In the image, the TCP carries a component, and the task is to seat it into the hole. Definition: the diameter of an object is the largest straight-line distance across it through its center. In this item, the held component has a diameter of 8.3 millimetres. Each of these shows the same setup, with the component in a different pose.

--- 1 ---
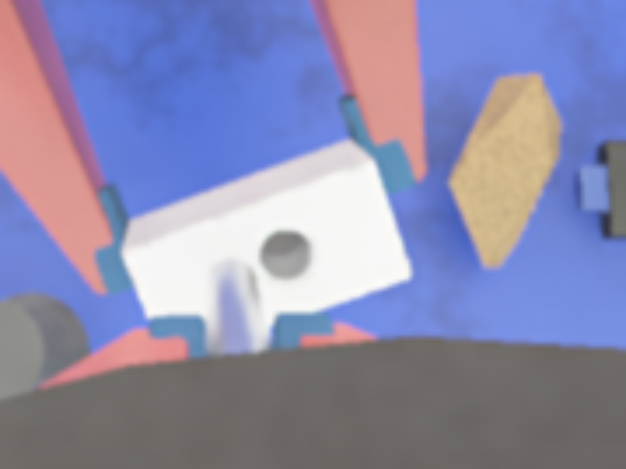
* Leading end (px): (230, 283)
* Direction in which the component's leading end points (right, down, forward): [0.04, -0.22, 0.97]

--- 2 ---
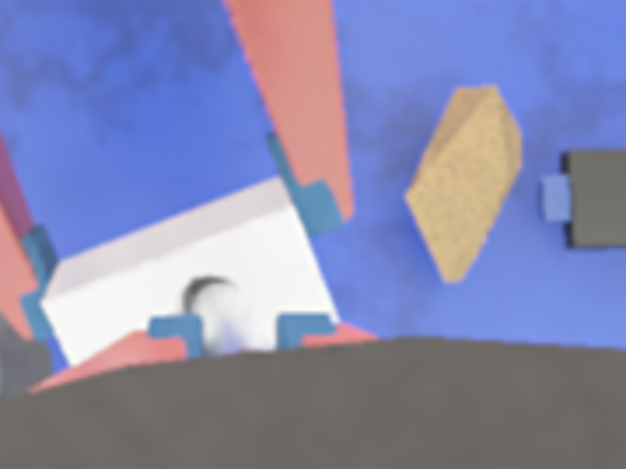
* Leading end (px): (219, 310)
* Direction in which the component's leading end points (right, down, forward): [-0.01, -0.07, 1.00]

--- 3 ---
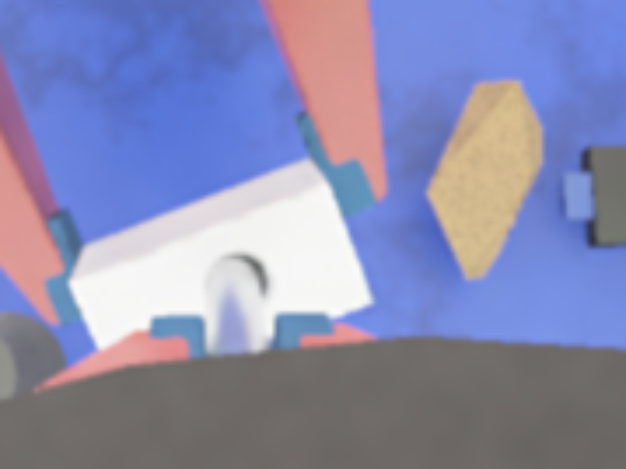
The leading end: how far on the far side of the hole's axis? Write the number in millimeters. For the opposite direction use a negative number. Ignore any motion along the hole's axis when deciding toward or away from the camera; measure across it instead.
-0.3
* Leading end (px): (230, 284)
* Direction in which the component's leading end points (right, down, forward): [0.04, -0.22, 0.97]
